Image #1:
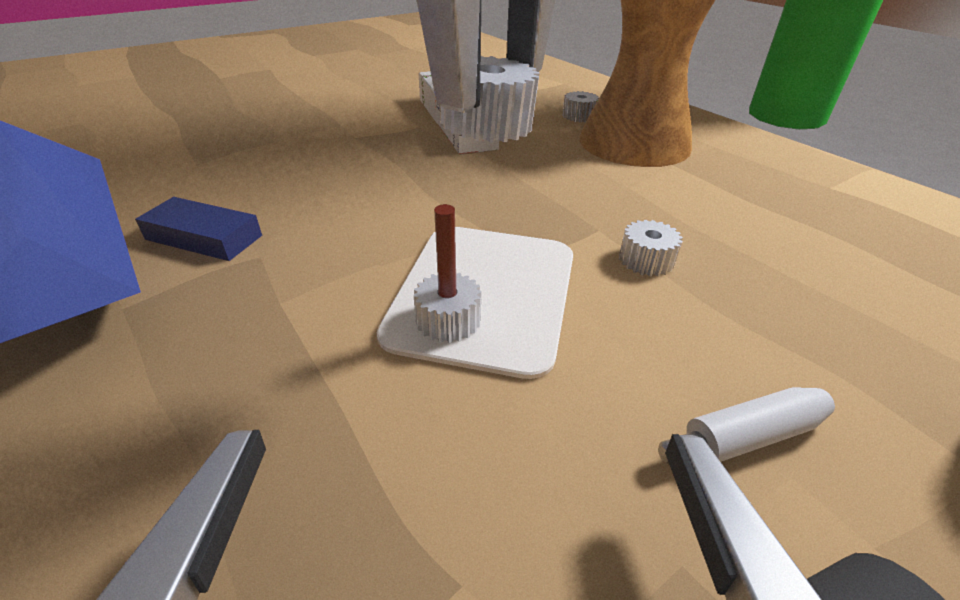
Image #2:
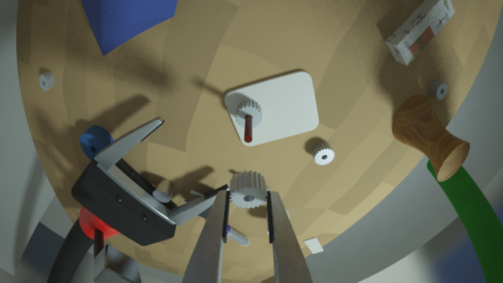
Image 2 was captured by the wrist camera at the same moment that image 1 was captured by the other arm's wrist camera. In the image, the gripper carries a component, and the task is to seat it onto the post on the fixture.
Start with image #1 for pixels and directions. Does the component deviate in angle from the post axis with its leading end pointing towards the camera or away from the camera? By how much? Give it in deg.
0 deg
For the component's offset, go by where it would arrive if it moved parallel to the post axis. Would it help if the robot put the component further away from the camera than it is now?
Yes
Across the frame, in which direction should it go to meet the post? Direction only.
left
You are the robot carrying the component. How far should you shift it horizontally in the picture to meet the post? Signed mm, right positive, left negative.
-10.0 mm
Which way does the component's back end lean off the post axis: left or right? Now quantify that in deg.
4 deg right
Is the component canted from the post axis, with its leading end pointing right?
no
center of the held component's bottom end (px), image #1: (486, 123)
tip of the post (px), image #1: (444, 209)
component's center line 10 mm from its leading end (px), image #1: (490, 76)
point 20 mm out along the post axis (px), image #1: (442, 134)
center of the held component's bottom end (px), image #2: (247, 182)
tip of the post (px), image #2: (248, 139)
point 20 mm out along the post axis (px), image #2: (247, 160)
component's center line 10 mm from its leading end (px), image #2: (248, 196)
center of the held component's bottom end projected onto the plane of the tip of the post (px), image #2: (248, 154)
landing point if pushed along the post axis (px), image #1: (483, 222)
